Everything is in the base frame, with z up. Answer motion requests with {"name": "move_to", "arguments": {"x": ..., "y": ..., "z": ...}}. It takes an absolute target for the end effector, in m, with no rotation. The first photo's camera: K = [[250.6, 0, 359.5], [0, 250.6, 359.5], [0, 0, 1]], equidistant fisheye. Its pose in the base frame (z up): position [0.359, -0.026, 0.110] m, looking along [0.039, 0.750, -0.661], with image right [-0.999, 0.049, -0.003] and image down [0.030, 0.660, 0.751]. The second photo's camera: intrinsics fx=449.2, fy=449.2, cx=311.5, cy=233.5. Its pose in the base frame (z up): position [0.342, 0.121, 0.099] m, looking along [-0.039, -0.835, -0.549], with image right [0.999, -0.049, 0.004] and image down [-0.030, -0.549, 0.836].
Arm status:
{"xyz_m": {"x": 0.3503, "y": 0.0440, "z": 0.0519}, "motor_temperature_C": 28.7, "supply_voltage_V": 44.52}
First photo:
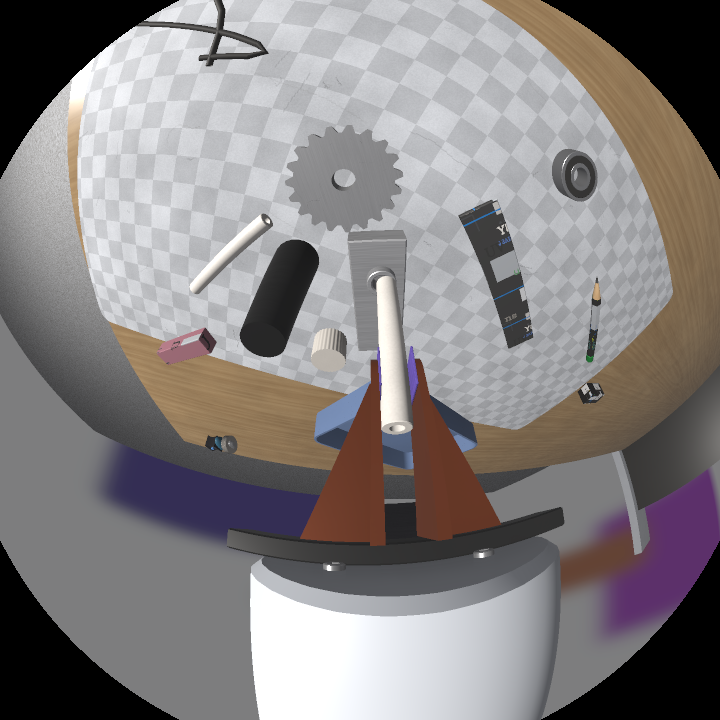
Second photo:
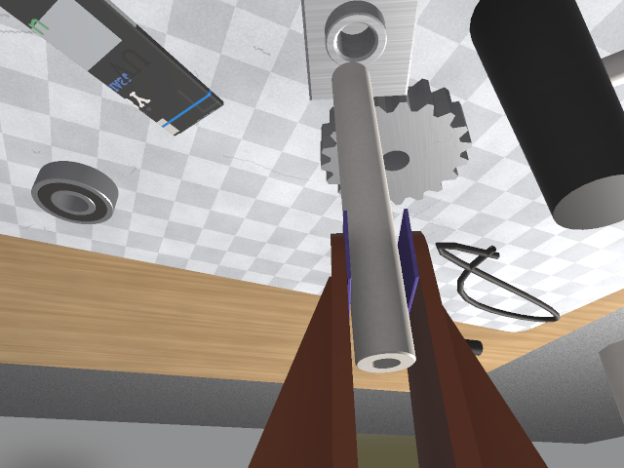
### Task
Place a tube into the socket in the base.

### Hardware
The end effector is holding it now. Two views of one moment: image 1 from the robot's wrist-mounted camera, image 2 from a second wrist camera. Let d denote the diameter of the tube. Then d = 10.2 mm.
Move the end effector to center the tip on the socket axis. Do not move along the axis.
{"name": "move_to", "arguments": {"x": 0.3521, "y": 0.0490, "z": 0.0519}}
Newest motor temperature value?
28.7 C
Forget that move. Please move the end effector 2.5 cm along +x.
{"name": "move_to", "arguments": {"x": 0.3753, "y": 0.0440, "z": 0.0519}}
